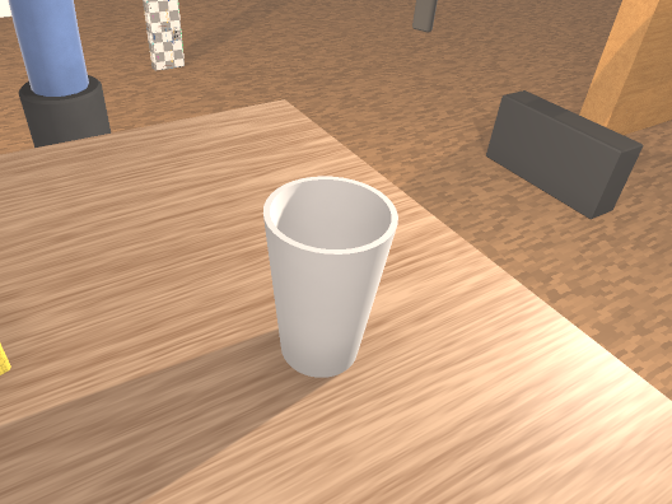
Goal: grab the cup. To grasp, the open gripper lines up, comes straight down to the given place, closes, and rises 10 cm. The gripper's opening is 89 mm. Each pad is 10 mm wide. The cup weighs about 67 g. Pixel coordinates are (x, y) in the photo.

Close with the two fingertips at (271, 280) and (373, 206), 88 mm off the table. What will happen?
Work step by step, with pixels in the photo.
Way in: clear.
The fingers overlap it by 18 mm from their tips.
Width at the pads: 70 mm
Once gripped, the pads press on it about 5° from head-on.
Weight: about 67 g
Center of mass: (324, 287), 1 mm horizontally from the middle of where it's gripped
The pads can hold that.
Answer: It's held firmly, and lifts cleanly.
